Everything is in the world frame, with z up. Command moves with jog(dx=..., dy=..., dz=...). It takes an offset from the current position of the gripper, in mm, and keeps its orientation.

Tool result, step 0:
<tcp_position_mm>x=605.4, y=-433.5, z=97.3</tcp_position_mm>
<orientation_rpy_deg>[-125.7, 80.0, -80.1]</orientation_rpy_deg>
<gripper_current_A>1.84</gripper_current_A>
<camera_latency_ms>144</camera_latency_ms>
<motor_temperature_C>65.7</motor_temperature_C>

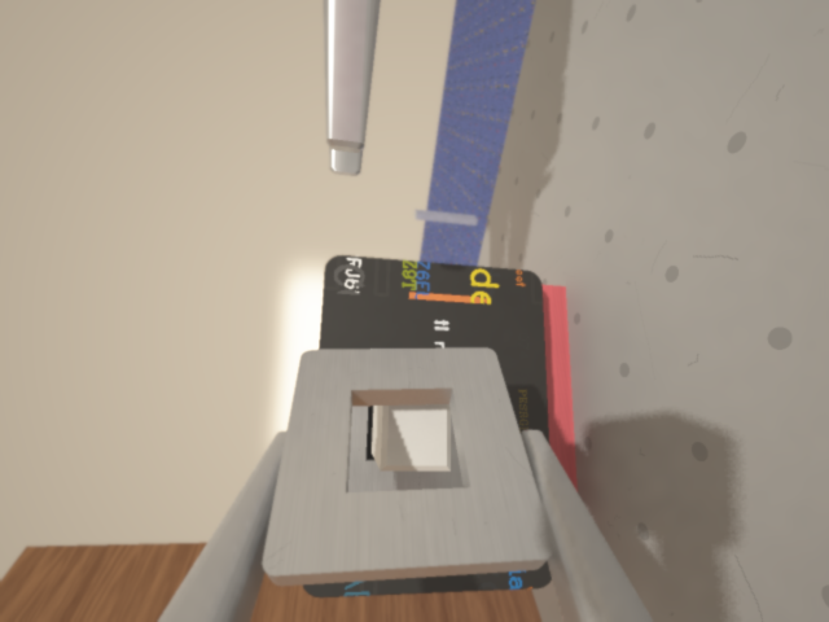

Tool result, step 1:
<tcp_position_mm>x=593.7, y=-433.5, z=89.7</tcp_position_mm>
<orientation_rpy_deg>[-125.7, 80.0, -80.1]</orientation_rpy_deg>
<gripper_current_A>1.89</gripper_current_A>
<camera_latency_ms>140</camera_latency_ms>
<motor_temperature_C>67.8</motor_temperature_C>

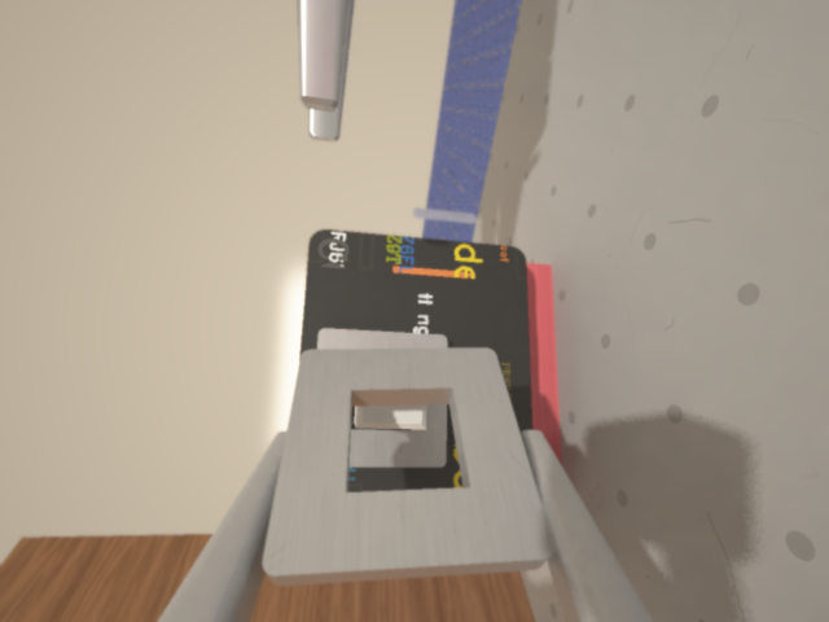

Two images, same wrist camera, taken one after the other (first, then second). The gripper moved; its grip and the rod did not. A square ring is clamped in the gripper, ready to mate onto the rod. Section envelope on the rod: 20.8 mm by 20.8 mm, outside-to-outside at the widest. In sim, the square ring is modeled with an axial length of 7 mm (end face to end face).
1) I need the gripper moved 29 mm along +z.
jog(dx=0.0, dy=0.0, dz=29.0)
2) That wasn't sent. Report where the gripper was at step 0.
x=605.4, y=-433.5, z=97.3
